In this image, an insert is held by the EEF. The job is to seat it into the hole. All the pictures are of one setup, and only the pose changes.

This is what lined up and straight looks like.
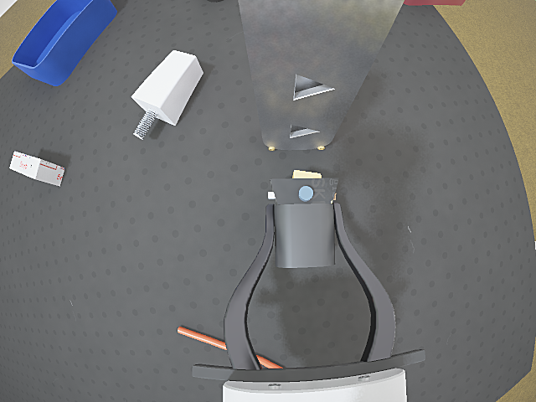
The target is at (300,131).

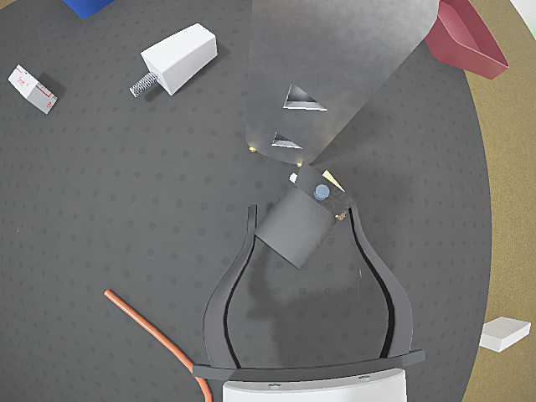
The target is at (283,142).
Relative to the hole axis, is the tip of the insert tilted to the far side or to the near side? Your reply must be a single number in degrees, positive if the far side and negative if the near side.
4

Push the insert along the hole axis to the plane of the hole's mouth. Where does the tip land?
(335,159)

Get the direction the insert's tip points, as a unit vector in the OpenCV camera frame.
[0.62, -0.75, 0.21]

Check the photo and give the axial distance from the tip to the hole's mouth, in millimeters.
14.1

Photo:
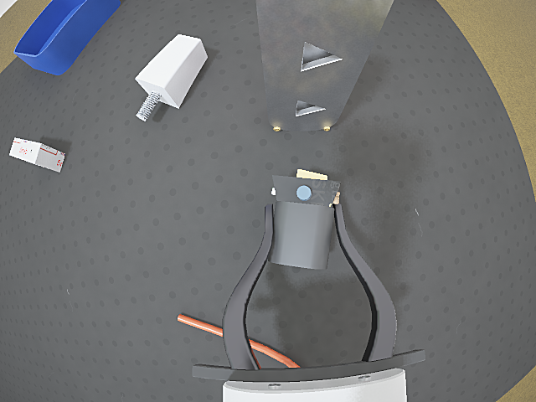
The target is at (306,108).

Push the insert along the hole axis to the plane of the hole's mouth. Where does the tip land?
(305,113)

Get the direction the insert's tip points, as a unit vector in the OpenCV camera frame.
[0.13, -0.98, 0.14]

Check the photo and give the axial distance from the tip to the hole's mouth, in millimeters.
39.8

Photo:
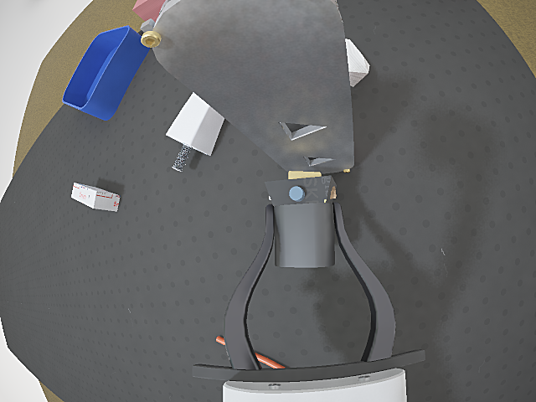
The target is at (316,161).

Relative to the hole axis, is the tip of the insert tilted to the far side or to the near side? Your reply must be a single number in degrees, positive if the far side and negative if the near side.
0

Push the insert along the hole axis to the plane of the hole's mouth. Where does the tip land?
(301,159)

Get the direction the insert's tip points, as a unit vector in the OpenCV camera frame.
[-0.02, -0.99, 0.15]

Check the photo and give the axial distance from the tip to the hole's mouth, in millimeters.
8.8
